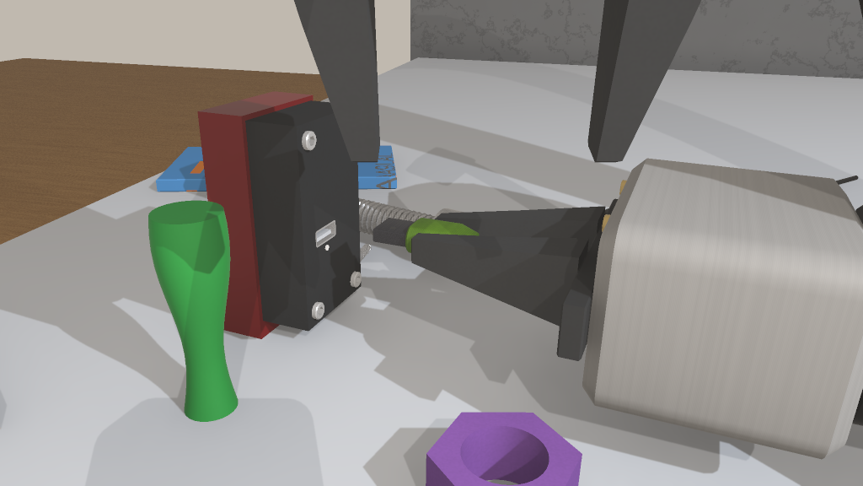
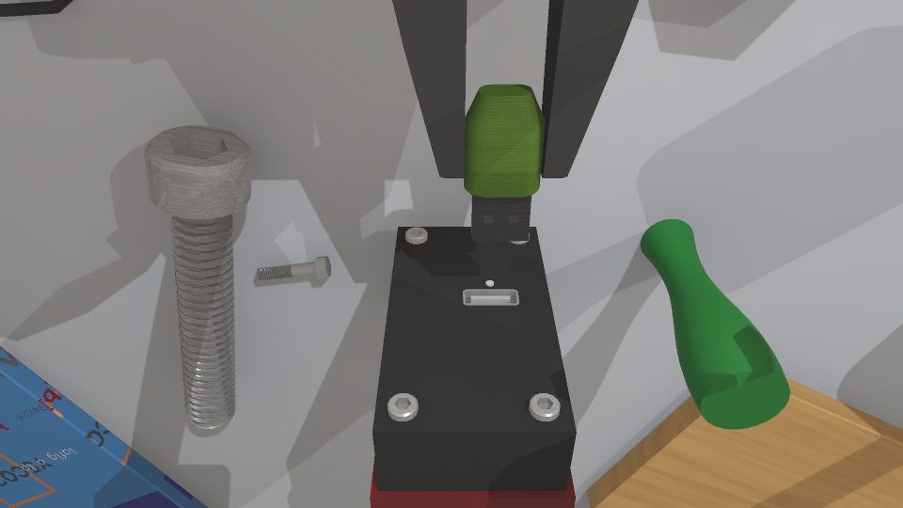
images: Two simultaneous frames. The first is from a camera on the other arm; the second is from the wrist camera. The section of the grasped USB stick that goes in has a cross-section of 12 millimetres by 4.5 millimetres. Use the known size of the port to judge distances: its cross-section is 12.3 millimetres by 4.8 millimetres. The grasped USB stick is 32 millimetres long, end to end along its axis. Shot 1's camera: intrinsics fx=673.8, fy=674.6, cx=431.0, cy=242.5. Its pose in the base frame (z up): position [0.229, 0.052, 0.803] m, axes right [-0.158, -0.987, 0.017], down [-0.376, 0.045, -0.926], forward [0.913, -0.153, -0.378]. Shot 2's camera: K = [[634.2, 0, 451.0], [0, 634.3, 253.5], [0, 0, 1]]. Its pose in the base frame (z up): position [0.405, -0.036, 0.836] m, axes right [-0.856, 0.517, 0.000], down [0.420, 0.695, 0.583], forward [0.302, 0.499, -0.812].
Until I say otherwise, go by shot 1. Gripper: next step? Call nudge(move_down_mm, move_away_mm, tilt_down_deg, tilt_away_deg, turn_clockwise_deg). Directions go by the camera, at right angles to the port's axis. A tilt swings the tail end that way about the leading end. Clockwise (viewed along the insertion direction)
nudge(4.5, 2.9, 0, 0, 0)

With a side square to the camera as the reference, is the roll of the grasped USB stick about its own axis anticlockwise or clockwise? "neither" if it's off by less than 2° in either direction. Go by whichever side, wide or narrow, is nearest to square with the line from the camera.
Anticlockwise
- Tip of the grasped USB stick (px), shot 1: x=380, y=229
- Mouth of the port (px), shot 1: x=325, y=233
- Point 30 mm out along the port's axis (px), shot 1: x=405, y=247
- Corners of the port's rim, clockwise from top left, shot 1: x=316, y=233, x=334, y=221, x=335, y=234, x=316, y=246
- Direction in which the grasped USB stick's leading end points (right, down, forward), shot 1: [-0.93, -0.15, 0.33]
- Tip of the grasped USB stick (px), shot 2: x=499, y=235
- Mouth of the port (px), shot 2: x=490, y=297
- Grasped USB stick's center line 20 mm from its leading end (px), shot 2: x=503, y=151
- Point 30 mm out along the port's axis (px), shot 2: x=495, y=188
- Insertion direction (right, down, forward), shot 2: [0.00, 0.81, 0.58]
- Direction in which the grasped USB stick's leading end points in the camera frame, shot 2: [0.01, 0.81, 0.58]
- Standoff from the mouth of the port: 21.4 mm
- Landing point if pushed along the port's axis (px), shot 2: x=495, y=311
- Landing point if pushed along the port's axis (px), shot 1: x=324, y=219

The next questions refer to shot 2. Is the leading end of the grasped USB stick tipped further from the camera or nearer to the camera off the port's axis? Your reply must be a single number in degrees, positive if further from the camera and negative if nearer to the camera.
0

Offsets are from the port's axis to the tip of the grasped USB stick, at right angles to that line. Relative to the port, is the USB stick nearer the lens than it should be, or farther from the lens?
Nearer
